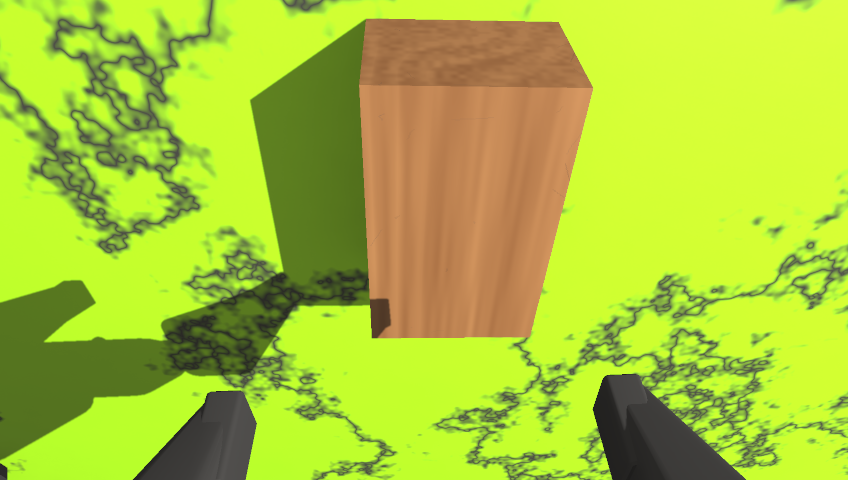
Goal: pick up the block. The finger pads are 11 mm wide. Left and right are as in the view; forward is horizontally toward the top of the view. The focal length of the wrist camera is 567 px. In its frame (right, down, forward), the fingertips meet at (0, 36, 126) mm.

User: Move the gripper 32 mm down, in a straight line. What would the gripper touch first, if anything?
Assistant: Nothing
